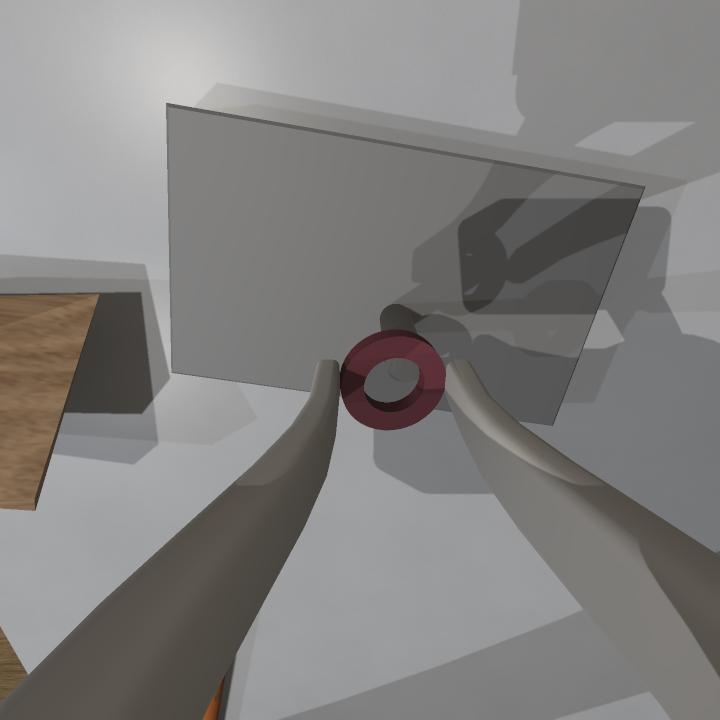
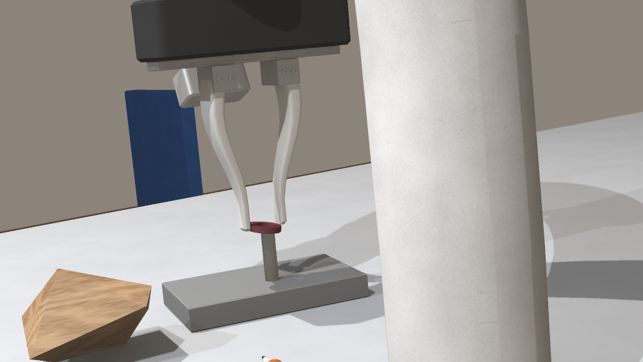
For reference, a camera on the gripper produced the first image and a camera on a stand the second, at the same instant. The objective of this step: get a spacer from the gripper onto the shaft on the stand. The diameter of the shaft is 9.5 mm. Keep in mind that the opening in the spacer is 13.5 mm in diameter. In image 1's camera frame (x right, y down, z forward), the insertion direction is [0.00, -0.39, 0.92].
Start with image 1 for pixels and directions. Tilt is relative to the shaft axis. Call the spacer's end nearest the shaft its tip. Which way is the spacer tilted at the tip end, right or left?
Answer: Left

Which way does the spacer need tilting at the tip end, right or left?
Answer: Right

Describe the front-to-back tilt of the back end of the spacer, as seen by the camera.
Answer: Leaning away from the camera

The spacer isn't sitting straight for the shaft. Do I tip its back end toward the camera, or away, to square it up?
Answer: Toward

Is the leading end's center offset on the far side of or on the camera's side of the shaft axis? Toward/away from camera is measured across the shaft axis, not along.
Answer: Far side

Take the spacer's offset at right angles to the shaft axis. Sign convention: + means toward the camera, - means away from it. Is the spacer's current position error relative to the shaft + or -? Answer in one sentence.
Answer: The error is -.
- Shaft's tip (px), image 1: (405, 363)
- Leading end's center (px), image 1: (390, 376)
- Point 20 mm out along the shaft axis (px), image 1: (415, 406)
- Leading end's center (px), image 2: (264, 230)
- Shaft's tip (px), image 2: (267, 232)
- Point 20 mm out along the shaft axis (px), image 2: (265, 204)
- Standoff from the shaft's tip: 3 mm
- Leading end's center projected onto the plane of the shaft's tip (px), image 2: (264, 234)
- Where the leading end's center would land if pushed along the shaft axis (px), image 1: (389, 372)
